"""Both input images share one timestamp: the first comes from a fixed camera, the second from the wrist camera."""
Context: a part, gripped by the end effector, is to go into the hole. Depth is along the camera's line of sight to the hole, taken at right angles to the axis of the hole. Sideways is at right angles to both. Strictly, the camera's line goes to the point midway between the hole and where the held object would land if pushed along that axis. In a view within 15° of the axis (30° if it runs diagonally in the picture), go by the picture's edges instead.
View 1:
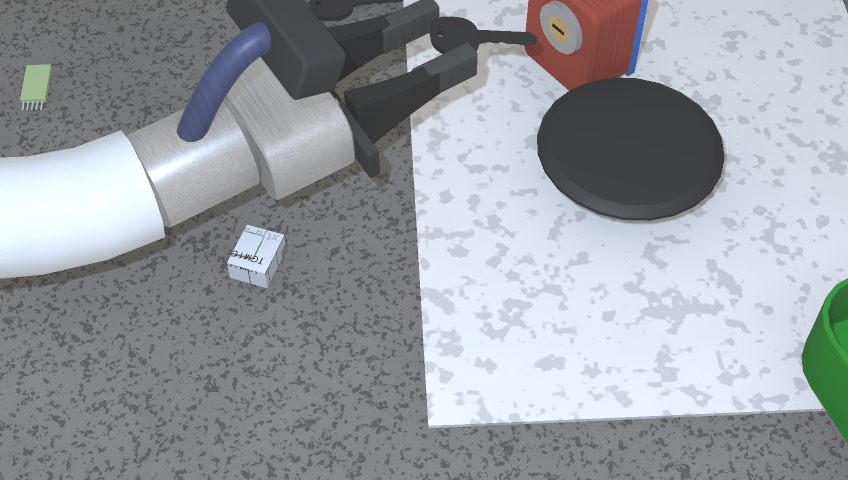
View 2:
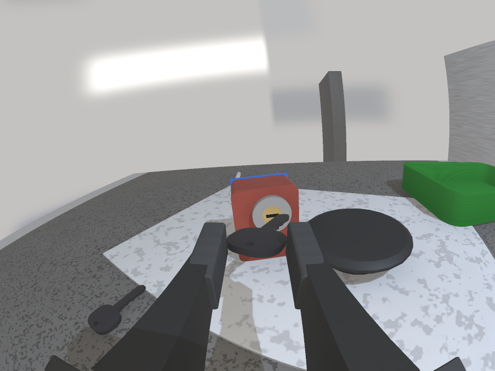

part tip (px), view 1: (536, 40)
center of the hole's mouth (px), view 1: (558, 29)
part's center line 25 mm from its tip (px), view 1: (490, 37)
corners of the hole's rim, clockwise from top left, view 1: (552, 22), (564, 32), (563, 36), (552, 26)
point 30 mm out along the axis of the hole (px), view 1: (515, 53)
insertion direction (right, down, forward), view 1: [0.79, -0.49, 0.37]
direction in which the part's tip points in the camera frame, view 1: [0.98, 0.01, 0.21]
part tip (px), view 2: (286, 215)
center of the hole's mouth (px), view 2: (272, 215)
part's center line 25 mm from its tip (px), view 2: (272, 228)
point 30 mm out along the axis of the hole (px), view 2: (280, 235)
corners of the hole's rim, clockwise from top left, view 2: (266, 214), (278, 213), (278, 216), (266, 218)
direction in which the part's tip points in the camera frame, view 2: [0.46, -0.13, 0.88]
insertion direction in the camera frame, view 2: [-0.07, -0.29, 0.96]
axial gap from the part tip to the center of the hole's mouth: 21.0 mm
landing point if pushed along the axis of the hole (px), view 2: (279, 203)
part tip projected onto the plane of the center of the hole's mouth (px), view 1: (566, 22)
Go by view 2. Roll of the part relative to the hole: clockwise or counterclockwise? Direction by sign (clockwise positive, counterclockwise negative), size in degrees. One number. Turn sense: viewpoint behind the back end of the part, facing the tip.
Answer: 4
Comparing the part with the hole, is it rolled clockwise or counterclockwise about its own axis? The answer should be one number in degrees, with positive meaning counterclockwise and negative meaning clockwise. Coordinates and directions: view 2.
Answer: -4
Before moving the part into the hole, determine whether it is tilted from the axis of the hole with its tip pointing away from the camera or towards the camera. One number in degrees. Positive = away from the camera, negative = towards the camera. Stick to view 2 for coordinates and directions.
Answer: 22
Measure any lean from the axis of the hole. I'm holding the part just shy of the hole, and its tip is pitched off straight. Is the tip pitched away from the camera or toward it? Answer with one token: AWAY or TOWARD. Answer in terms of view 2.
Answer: AWAY
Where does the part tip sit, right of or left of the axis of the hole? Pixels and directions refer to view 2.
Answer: right
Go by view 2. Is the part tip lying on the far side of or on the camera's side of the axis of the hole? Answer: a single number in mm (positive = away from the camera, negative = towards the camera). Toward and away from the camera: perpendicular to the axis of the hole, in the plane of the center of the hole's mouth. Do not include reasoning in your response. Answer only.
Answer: -6.4
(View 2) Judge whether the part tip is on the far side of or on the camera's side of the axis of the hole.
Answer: camera's side
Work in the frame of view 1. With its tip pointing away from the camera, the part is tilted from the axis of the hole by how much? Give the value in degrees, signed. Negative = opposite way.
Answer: -10
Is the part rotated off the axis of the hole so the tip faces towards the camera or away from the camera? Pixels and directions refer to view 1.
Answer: towards
